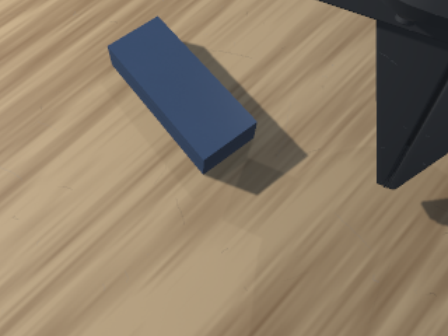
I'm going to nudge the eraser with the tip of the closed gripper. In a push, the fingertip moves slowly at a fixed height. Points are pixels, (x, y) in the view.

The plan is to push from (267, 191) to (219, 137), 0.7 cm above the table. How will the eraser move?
It slides along with almost no turn.
